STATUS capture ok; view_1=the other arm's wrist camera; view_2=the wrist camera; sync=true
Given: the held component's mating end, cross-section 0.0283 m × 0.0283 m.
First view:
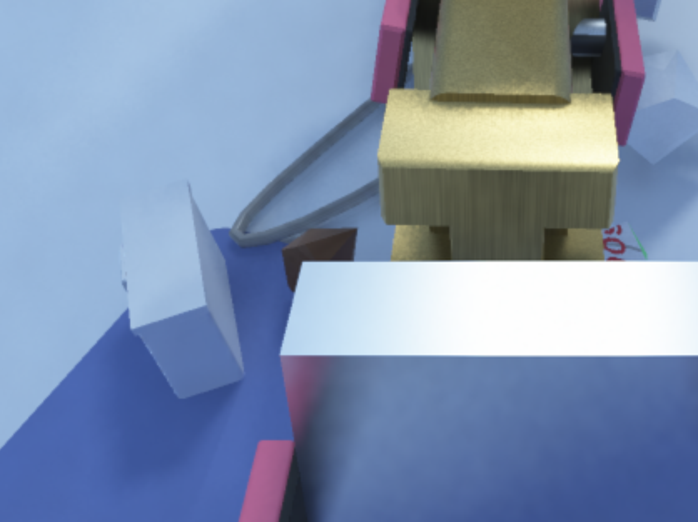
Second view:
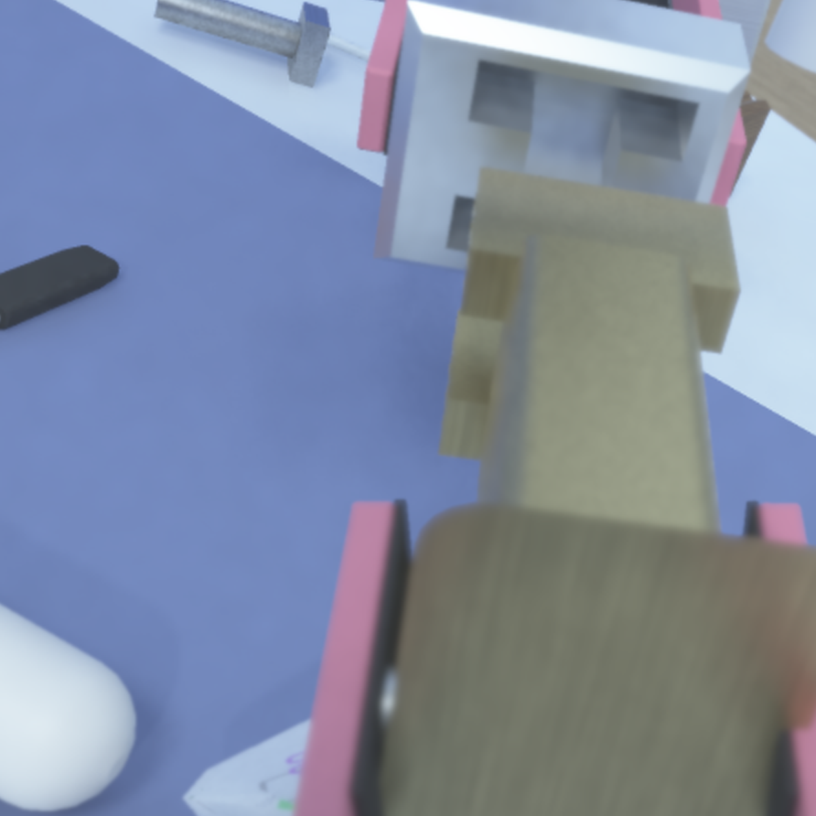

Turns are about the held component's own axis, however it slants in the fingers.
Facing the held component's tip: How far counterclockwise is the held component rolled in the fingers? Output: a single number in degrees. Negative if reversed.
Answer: 10
